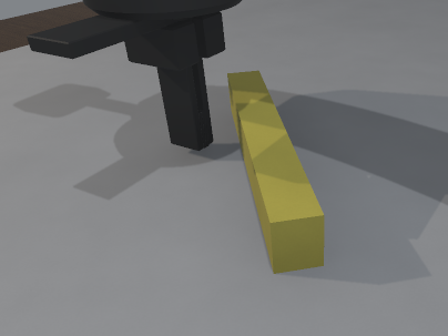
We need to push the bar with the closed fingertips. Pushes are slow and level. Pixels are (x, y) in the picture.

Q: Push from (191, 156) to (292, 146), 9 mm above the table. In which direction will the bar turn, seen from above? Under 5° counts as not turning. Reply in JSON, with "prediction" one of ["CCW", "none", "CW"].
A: {"prediction": "CW"}
